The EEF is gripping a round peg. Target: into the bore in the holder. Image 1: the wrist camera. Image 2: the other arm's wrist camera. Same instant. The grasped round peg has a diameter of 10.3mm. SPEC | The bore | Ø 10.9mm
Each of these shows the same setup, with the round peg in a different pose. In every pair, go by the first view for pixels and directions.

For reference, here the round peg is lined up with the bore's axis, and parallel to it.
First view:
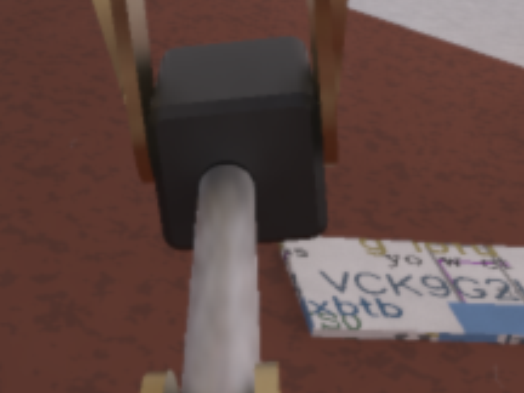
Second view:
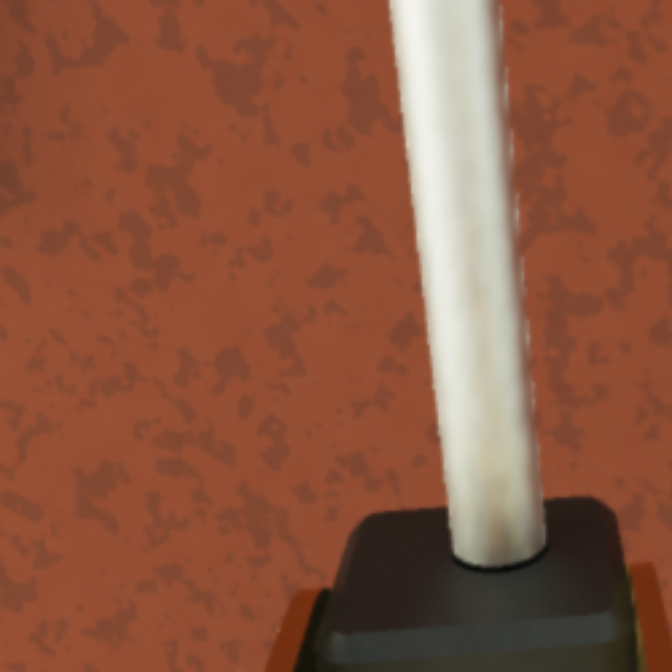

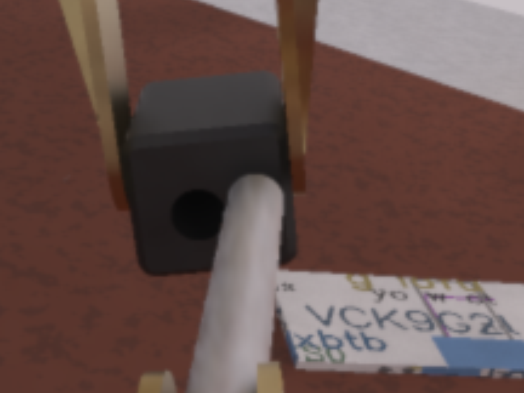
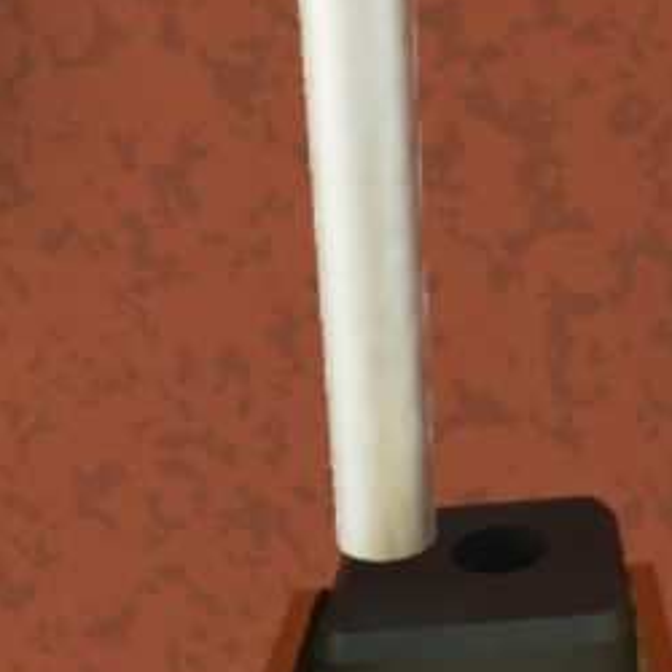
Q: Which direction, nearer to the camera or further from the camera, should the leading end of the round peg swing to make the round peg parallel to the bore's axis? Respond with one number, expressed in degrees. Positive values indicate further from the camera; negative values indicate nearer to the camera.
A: 1
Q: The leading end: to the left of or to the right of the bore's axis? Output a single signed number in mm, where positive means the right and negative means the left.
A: 11
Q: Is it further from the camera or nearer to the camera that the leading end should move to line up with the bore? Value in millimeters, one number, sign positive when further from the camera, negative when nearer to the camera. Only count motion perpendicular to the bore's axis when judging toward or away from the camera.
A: 6
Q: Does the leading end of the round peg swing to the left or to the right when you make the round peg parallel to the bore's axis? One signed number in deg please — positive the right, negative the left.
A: -4
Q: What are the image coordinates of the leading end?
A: [255, 199]
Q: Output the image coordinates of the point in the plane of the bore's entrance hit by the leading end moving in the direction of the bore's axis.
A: [255, 190]

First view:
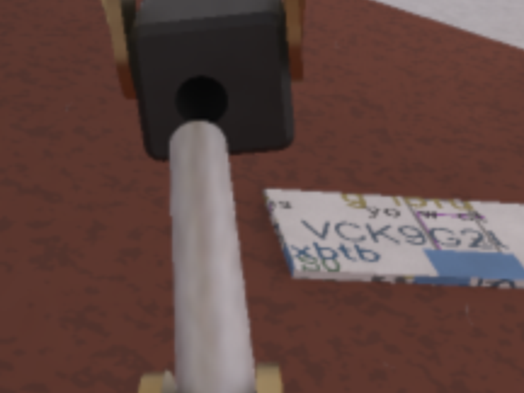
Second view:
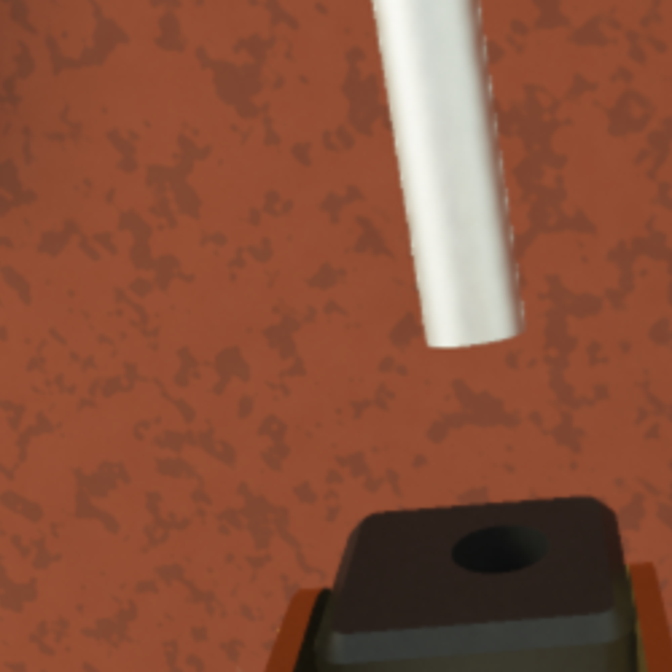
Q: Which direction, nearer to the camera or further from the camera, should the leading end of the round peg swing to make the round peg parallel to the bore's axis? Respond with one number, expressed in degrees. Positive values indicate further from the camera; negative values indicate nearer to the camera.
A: 8
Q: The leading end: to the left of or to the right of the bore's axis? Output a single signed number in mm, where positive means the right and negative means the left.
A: 0
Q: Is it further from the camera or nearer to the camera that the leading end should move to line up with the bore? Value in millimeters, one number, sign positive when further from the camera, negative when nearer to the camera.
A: 0
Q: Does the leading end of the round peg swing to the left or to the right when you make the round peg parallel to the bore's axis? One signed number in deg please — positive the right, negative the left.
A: 5
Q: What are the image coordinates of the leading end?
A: [198, 146]
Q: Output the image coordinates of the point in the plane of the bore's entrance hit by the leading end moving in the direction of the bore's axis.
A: [202, 100]
